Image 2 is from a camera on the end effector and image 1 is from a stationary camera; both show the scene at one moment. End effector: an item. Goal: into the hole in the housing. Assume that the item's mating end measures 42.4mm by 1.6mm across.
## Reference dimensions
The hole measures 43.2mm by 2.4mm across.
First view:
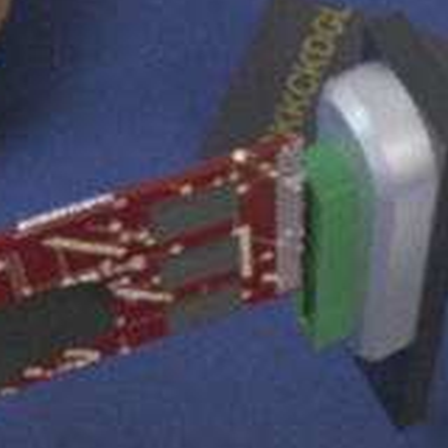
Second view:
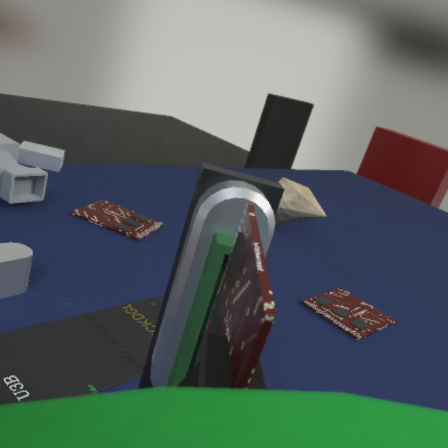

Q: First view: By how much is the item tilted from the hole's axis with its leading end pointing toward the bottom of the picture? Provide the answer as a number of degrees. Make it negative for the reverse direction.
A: 6
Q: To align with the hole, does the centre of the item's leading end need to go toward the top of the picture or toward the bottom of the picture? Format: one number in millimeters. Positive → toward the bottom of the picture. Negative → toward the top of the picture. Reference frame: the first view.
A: 6.2
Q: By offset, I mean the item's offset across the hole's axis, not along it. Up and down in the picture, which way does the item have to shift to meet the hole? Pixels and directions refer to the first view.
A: Down
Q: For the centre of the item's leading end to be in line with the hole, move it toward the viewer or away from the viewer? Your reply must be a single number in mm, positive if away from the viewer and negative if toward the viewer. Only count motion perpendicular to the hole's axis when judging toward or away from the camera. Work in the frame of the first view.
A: 13.6
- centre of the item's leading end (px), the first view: (301, 216)
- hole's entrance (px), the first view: (304, 261)
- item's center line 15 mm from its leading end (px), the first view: (202, 250)
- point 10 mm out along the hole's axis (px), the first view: (245, 289)
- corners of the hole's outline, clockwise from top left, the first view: (301, 182), (309, 195), (307, 329), (300, 317)
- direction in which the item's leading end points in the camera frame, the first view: [0.92, -0.34, 0.21]
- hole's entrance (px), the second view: (205, 330)
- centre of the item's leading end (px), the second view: (223, 282)
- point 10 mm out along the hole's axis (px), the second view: (208, 354)
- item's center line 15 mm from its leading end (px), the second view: (223, 312)
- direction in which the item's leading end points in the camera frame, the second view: [0.03, -0.37, 0.93]
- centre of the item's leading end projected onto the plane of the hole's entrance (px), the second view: (223, 281)
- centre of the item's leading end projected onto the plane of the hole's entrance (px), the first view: (306, 214)
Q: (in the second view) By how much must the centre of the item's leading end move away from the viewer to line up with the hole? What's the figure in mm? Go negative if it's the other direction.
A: 13.5
